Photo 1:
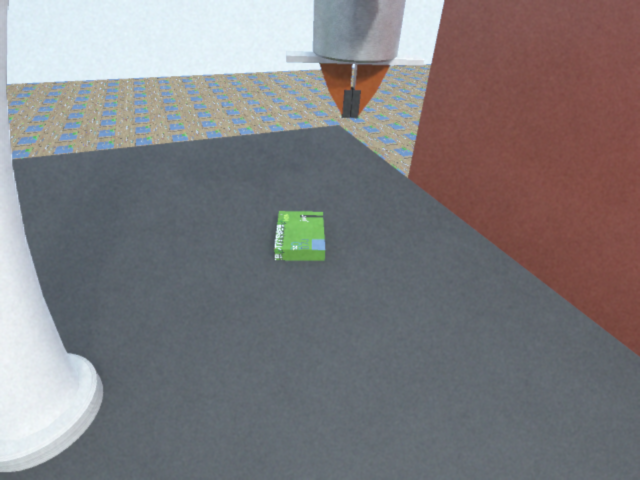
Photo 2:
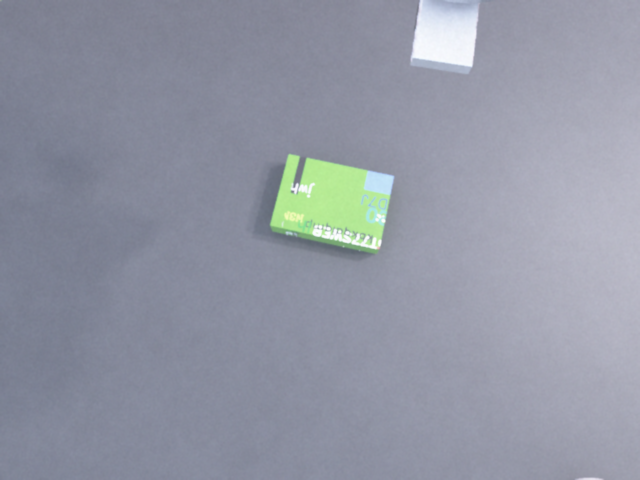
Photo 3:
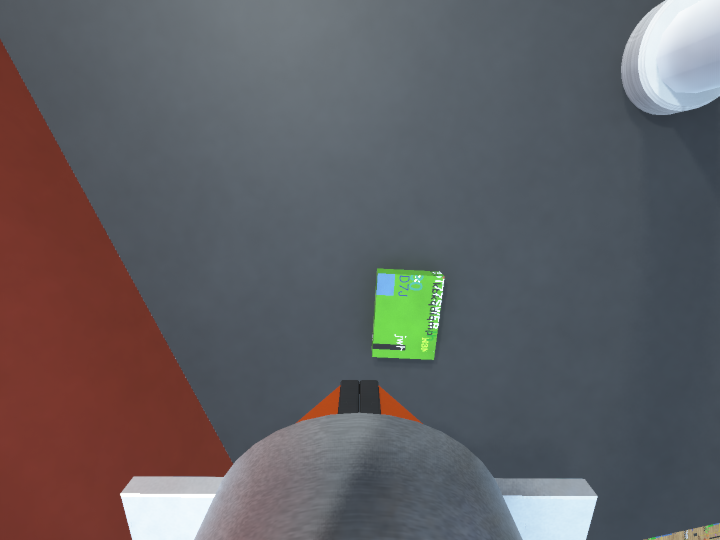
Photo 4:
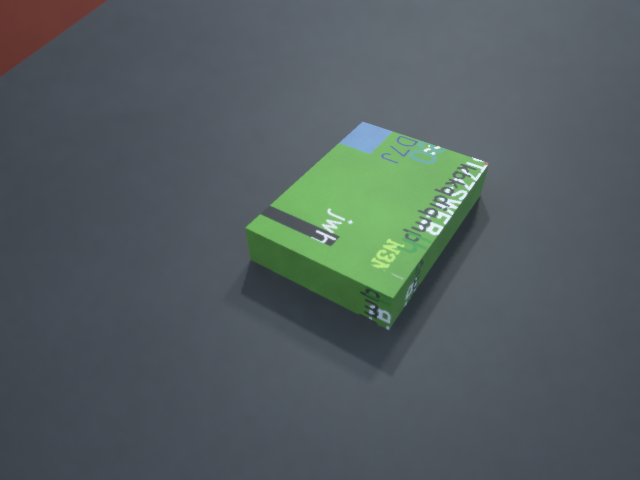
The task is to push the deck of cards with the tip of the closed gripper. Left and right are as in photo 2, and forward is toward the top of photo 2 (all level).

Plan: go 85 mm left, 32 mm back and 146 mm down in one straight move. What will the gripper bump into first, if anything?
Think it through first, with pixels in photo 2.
Path of the gripper's tip: (430, 20) to (284, 182)
Height above the table: 186 mm to 40 mm
Nothing is in the way.
Answer: Nothing
